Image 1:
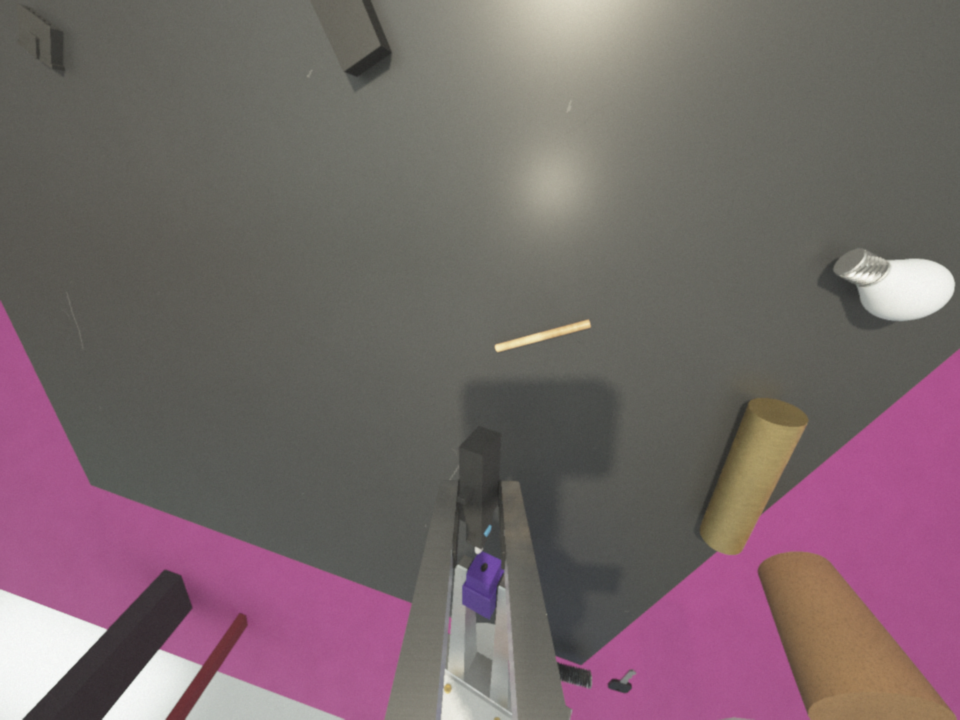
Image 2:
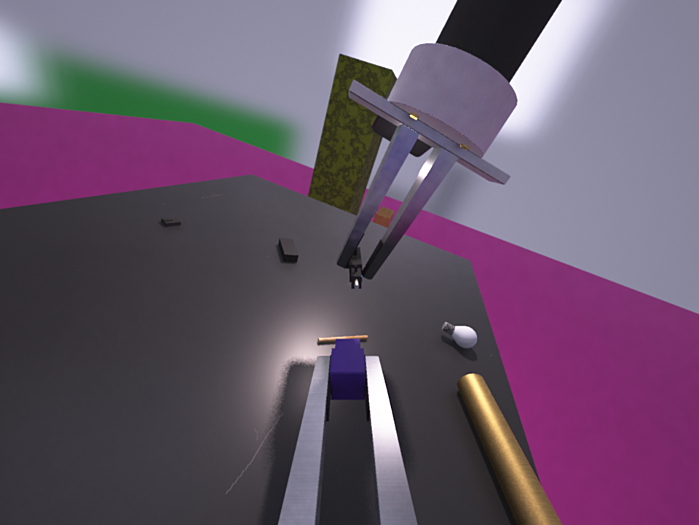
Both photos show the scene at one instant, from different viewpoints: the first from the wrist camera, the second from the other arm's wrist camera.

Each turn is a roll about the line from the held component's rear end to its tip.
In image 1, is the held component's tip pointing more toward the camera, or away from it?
Away

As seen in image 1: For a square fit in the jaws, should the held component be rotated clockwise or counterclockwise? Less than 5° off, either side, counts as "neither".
Counterclockwise

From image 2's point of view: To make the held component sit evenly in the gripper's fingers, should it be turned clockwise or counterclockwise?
Clockwise

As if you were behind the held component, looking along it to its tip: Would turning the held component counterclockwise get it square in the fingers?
Yes

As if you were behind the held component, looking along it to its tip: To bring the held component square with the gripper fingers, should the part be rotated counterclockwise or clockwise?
Counterclockwise
